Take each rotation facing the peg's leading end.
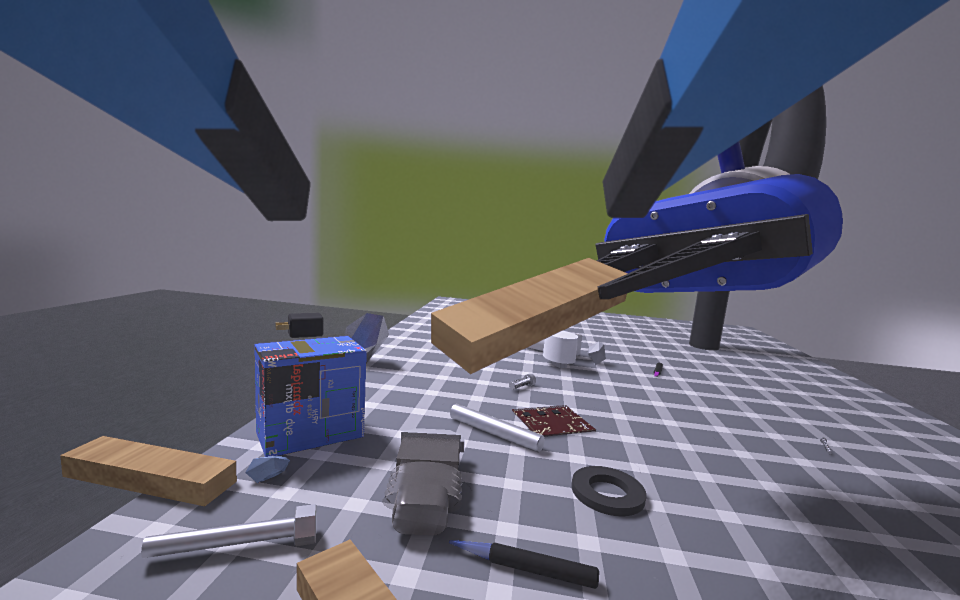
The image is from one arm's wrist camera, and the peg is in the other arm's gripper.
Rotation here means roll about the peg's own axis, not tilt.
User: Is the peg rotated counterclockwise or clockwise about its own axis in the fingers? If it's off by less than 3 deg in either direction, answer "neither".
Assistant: Clockwise
